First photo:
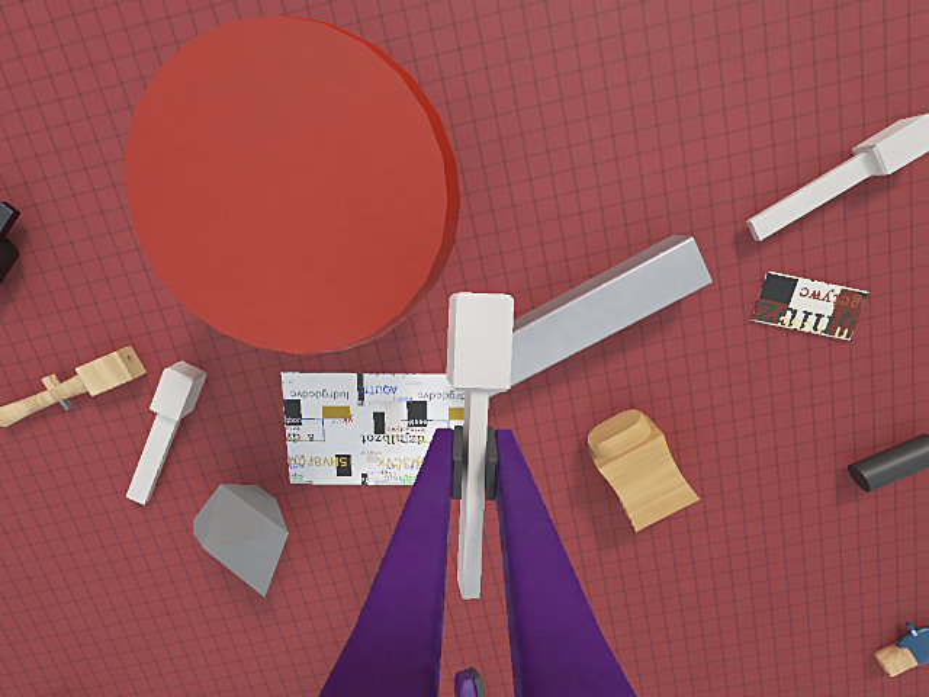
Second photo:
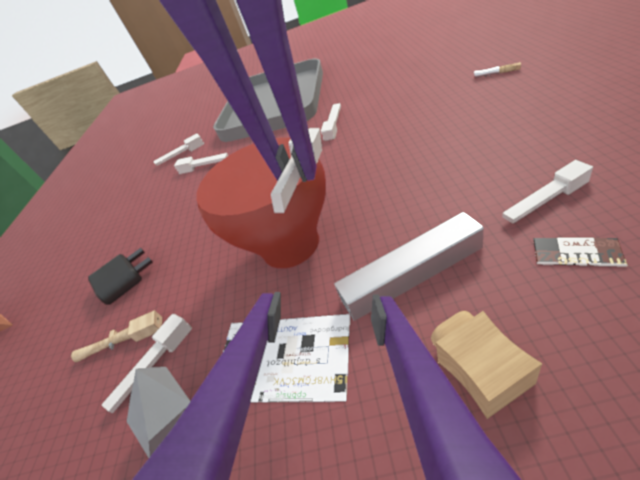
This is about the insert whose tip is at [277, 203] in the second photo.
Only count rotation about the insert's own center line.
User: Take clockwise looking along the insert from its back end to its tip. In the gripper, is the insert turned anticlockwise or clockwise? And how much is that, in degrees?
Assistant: Anticlockwise, 9.2°

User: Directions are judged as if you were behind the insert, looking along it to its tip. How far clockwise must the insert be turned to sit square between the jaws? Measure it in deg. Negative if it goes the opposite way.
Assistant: 9.2
